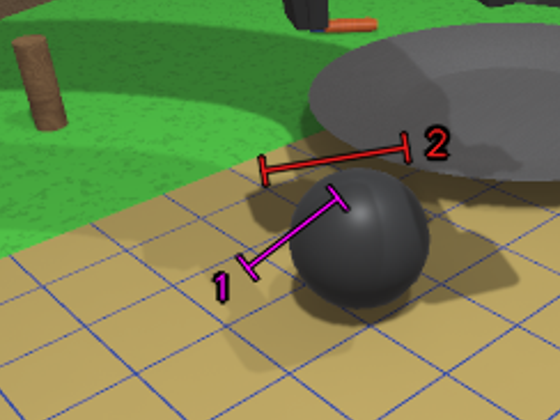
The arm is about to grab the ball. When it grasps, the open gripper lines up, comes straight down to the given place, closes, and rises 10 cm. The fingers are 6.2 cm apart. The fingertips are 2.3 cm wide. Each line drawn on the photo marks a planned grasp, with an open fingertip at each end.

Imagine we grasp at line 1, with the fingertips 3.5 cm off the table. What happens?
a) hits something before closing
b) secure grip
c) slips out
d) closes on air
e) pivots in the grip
a
